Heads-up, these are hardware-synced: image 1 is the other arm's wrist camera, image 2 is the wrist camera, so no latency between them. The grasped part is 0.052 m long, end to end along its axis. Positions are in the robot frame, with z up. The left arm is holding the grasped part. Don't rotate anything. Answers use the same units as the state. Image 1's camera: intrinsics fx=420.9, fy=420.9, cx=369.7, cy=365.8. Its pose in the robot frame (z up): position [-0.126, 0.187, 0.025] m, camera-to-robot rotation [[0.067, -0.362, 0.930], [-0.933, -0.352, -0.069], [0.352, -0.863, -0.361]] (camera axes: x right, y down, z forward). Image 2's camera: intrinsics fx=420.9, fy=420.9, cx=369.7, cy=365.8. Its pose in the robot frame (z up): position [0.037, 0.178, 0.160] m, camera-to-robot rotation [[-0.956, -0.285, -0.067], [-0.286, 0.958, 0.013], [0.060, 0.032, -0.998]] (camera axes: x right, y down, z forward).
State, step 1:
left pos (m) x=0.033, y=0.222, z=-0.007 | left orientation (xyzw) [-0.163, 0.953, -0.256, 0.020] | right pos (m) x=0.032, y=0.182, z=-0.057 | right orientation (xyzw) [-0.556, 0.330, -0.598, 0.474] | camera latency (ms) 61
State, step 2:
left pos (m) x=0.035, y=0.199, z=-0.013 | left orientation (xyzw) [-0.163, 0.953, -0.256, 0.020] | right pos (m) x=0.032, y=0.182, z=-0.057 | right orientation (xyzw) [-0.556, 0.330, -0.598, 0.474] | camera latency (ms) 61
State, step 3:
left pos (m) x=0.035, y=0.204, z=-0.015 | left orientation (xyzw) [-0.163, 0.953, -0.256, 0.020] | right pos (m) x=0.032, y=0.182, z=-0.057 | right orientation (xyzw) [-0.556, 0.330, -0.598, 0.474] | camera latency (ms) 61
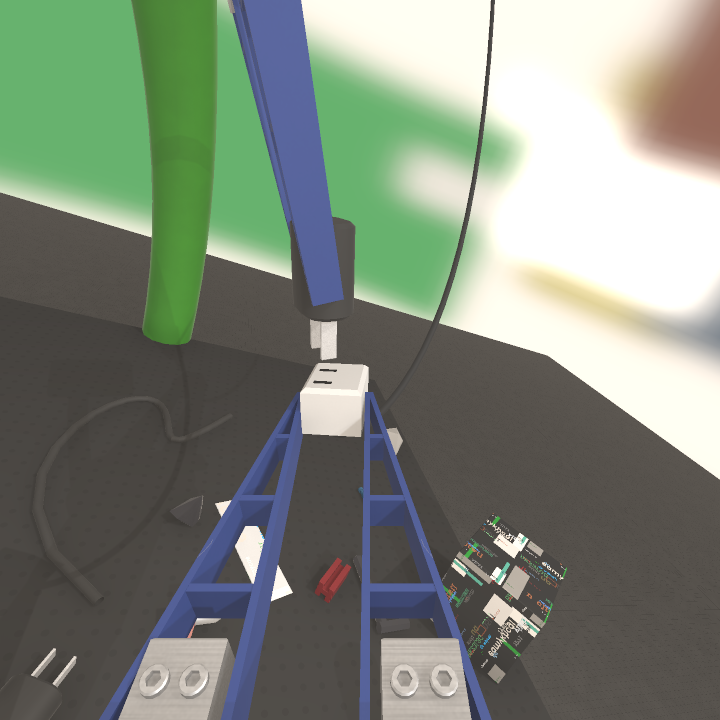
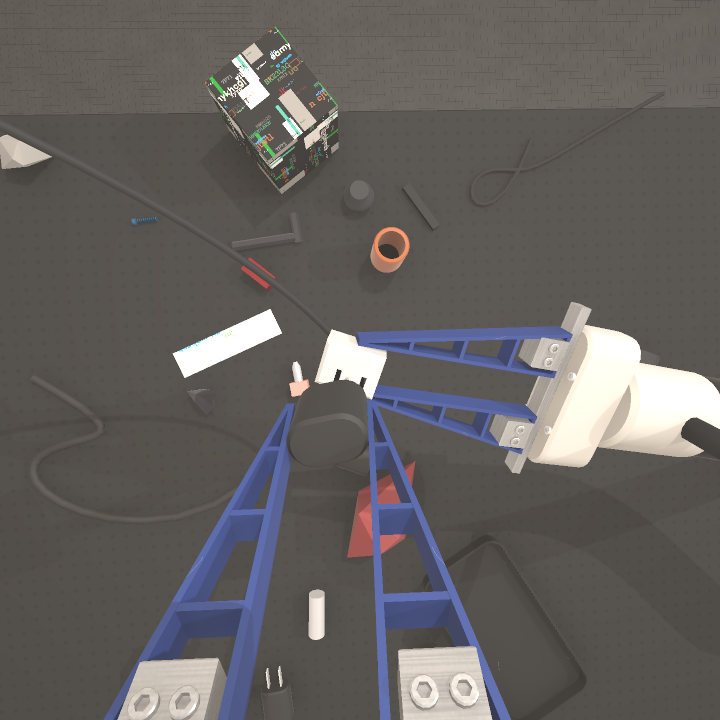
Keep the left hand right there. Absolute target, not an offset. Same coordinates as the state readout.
x=0.035, y=0.204, z=-0.015
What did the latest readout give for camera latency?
61 ms
